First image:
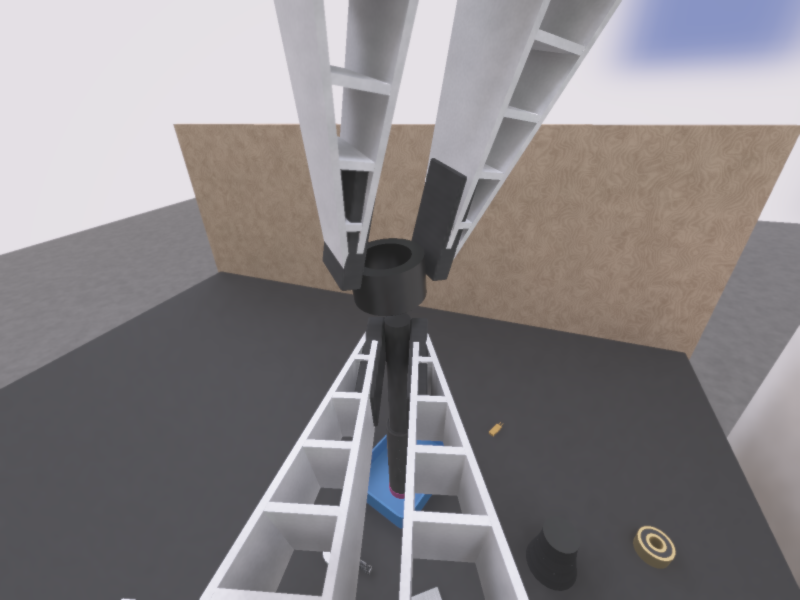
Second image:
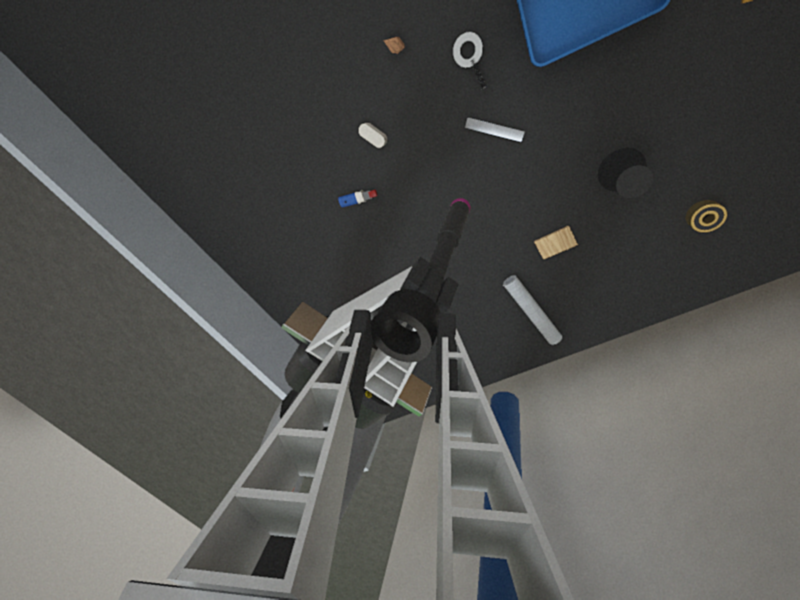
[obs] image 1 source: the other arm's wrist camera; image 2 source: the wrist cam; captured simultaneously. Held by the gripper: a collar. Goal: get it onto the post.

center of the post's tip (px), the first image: [397, 319]
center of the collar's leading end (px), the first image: [390, 294]
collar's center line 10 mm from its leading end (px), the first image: [387, 272]
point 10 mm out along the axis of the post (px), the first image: [396, 298]
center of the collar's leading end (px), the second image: [412, 314]
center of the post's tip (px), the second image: [424, 299]
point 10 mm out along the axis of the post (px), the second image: [420, 311]
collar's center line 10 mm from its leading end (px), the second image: [405, 327]
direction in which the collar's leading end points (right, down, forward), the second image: [0.36, -0.55, 0.75]
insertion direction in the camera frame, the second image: [0.27, -0.56, 0.78]
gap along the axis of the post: 13.1 mm
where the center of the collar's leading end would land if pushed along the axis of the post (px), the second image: [419, 298]
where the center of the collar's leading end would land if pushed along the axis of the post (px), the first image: [391, 321]

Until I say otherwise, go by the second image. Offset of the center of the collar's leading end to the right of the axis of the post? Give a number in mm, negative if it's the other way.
-2.7

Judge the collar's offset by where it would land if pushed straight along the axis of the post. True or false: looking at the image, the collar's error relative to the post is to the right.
False

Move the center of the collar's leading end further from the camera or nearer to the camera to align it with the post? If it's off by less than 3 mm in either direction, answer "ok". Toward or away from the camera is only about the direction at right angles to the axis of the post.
ok

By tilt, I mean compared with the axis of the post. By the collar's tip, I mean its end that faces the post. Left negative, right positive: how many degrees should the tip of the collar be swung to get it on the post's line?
-5°

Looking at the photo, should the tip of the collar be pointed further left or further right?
It should be pointed further left.
